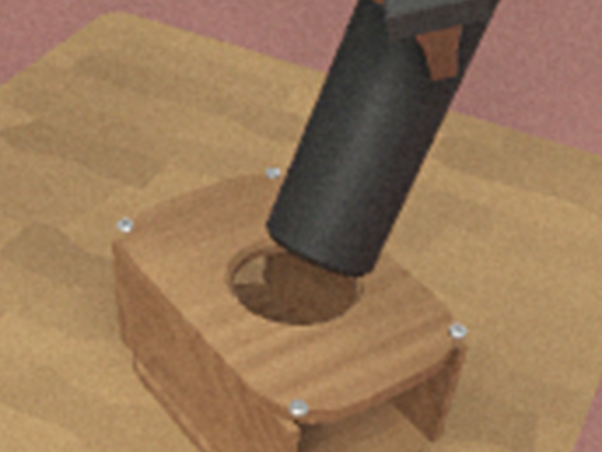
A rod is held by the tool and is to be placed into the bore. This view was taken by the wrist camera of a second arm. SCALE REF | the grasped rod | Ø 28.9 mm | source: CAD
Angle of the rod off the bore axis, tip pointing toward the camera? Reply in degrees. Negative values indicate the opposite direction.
25
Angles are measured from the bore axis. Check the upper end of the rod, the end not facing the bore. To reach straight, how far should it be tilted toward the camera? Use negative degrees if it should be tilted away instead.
25°
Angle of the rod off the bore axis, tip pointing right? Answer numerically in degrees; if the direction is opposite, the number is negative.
-17
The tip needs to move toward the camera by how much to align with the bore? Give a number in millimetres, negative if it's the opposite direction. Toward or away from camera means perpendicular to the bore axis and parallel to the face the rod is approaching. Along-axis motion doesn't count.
-13
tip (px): (315, 254)
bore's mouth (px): (295, 278)
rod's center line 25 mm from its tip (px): (358, 157)
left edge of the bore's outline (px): (232, 271)
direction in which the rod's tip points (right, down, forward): [-0.38, 0.83, 0.41]
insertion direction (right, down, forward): [-0.05, 0.65, 0.76]
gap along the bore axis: 18 mm
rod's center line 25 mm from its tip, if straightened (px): (327, 165)
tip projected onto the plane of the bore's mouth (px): (308, 311)
